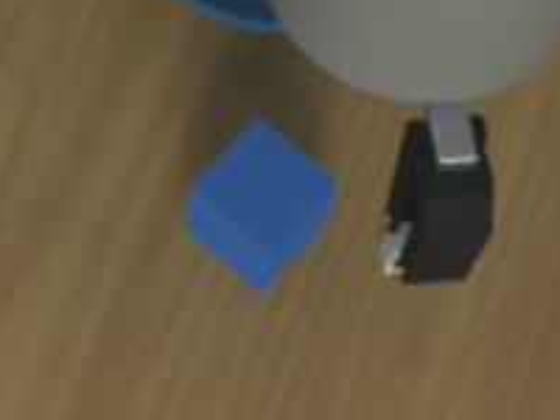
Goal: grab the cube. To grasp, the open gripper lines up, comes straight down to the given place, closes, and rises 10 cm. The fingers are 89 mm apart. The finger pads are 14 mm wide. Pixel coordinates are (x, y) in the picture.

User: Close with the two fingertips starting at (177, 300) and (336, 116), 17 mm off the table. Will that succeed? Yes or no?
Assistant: Yes
